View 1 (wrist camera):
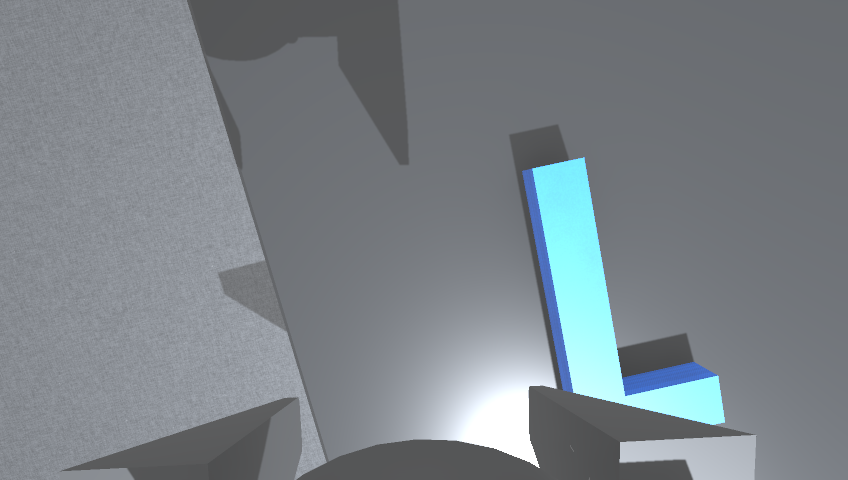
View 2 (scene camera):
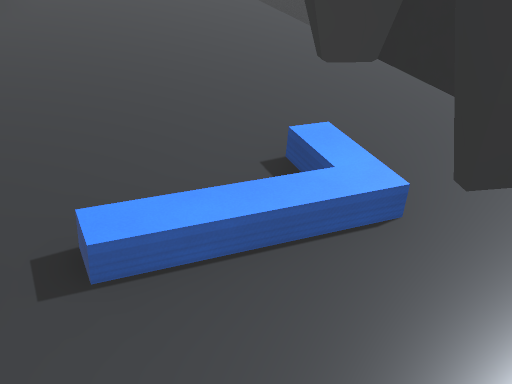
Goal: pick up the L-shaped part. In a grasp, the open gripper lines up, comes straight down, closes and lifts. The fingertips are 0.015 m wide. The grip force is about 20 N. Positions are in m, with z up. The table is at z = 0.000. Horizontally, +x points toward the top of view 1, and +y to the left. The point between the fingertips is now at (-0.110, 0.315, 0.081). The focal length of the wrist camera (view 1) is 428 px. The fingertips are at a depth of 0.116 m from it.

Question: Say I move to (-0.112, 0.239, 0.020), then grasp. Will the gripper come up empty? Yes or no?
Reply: Yes

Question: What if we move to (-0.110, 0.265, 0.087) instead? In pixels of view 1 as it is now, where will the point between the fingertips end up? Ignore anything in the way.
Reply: (607, 425)
